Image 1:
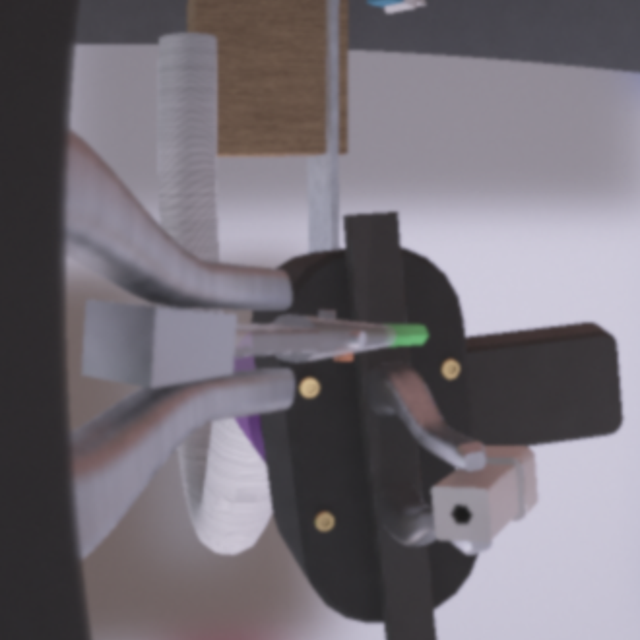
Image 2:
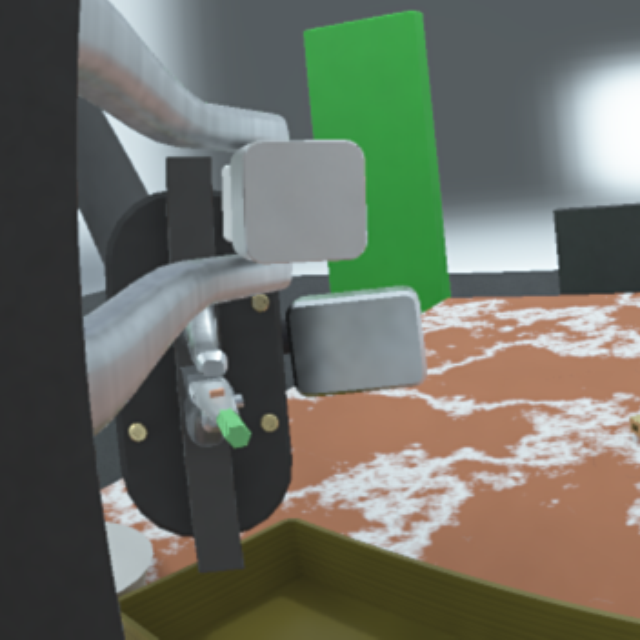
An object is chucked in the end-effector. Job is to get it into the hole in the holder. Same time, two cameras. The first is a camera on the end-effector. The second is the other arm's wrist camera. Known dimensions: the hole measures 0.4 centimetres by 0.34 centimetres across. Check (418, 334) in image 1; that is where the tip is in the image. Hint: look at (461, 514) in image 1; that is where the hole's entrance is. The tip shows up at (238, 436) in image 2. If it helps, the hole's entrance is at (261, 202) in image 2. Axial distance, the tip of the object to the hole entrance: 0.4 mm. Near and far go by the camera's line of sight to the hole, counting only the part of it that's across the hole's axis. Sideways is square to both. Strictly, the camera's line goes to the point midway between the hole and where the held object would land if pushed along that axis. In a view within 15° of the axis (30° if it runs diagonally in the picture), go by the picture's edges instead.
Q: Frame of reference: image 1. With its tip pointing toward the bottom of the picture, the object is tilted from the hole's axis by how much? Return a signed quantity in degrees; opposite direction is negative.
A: 4
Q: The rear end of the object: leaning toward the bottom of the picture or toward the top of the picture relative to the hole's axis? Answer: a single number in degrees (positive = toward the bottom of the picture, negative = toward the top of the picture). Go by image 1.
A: -4
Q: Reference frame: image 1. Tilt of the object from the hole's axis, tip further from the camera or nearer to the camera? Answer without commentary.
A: further
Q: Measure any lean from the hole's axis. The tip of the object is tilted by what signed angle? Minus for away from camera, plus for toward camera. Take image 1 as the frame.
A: -6°
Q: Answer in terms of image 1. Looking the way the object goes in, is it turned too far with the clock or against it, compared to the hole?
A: With it
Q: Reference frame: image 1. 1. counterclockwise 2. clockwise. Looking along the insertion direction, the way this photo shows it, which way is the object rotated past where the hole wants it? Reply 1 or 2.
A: 2
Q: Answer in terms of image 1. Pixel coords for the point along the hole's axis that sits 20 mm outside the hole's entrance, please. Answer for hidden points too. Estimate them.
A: (414, 554)
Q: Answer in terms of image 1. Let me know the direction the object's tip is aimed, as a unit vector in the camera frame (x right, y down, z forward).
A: [0.31, 0.06, 0.95]
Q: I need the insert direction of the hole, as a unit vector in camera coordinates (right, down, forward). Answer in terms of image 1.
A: [0.36, -0.06, 0.93]
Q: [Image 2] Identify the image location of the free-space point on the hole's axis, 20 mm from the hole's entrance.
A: (237, 203)
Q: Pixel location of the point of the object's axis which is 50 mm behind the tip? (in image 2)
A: (211, 392)
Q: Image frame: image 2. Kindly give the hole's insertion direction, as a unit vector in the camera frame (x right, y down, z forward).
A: [0.41, -0.07, -0.91]
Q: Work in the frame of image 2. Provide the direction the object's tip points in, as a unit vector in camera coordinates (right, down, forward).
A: [0.35, -0.18, -0.92]
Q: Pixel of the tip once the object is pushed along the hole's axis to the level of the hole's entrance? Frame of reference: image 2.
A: (238, 437)
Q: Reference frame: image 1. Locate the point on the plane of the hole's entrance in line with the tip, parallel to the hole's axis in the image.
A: (419, 334)
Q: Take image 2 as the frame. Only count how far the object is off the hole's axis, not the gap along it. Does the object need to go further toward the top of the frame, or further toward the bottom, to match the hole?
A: Further toward the top
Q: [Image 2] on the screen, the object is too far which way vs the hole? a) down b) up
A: a
